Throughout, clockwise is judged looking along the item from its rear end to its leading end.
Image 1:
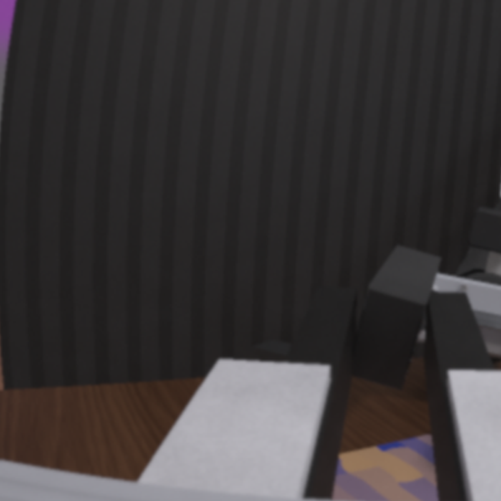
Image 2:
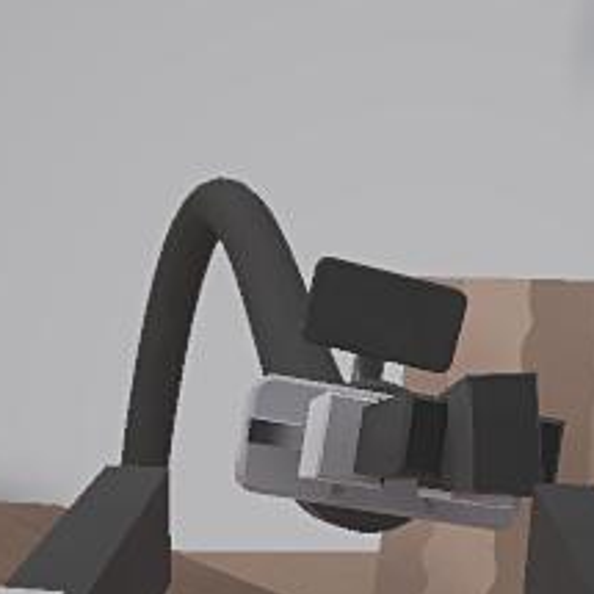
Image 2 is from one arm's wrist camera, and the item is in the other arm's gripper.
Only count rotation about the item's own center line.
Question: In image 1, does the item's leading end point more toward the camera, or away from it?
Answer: away

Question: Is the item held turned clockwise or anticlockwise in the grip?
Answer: clockwise
